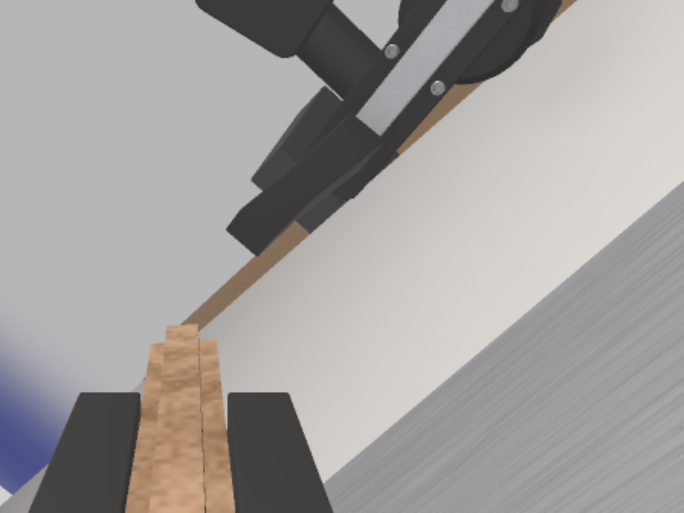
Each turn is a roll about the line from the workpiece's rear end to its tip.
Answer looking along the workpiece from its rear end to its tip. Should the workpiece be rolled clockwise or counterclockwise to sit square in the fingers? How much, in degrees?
4° clockwise
